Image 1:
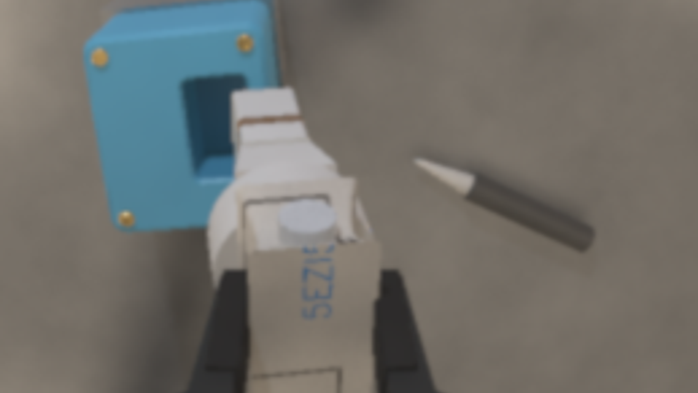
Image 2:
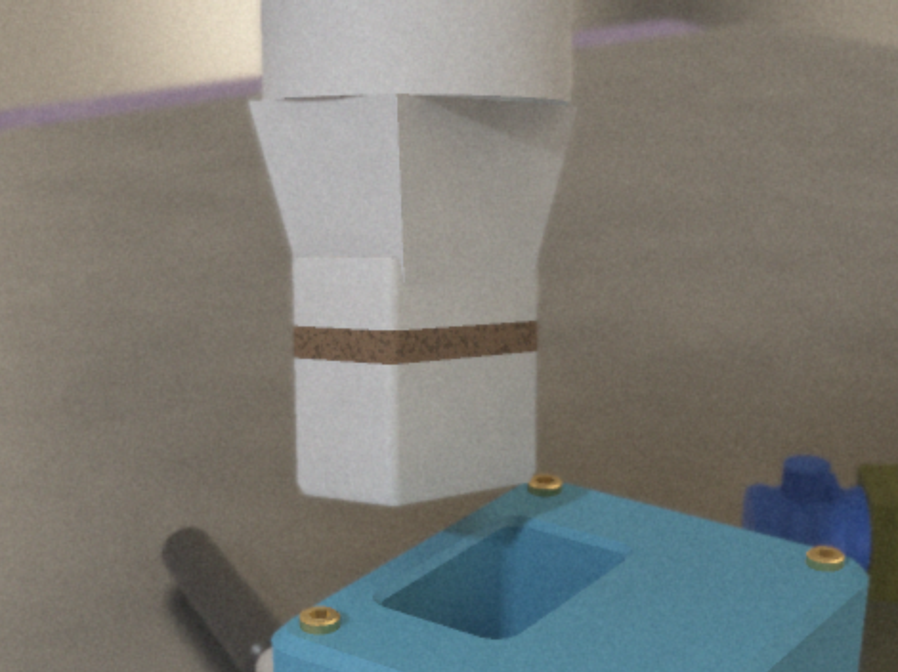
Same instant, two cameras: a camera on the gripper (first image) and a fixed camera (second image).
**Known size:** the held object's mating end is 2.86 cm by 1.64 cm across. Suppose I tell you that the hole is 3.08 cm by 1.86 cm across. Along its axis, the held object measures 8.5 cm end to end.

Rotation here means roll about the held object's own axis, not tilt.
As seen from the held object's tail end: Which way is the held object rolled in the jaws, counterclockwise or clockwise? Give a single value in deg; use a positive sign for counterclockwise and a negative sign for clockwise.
-1
